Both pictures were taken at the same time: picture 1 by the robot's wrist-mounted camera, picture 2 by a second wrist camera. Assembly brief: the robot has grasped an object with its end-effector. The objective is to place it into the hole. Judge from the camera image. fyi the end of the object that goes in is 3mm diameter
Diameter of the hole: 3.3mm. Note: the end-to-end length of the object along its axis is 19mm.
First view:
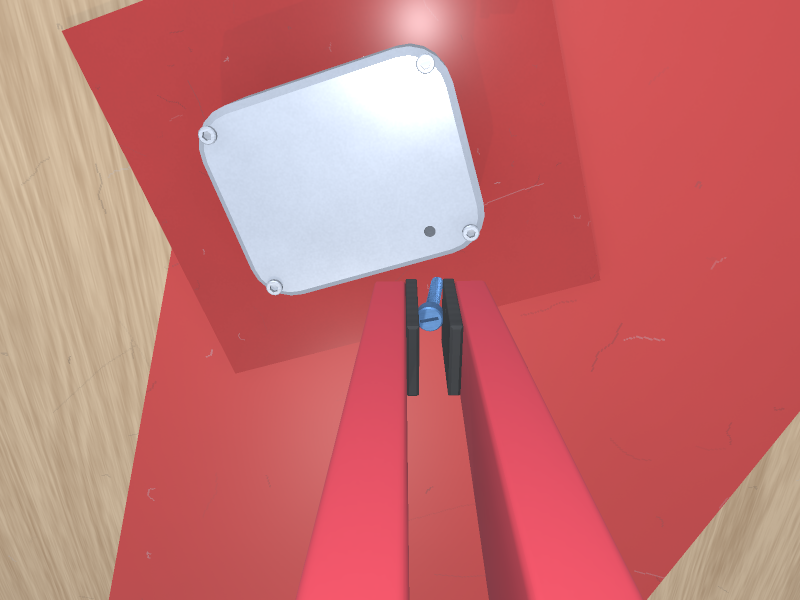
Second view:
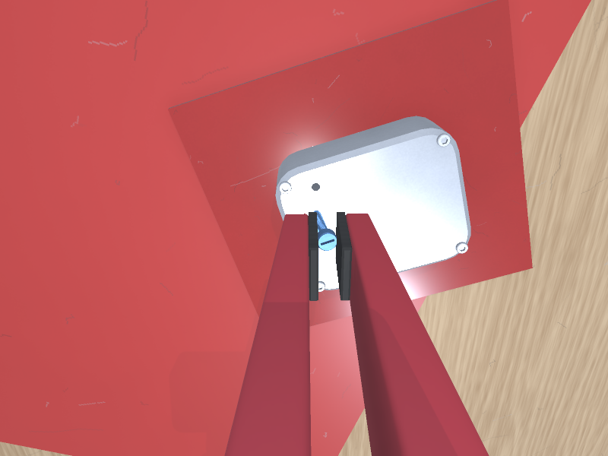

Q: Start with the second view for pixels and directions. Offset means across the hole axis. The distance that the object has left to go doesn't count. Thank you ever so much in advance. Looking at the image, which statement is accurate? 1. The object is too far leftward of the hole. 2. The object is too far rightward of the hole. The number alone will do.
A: 1

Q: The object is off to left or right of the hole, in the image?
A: Left

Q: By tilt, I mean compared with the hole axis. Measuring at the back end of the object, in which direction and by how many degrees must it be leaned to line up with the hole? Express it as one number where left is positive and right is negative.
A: +7°

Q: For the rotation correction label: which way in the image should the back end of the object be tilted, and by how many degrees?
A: Left, 7°

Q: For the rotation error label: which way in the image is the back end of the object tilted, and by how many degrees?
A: Right, 7°

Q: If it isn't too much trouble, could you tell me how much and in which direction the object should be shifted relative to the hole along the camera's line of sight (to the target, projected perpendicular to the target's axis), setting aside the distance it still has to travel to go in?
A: 2.3 mm away from the camera

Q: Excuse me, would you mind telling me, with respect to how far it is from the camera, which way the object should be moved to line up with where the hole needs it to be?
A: Farther from the camera
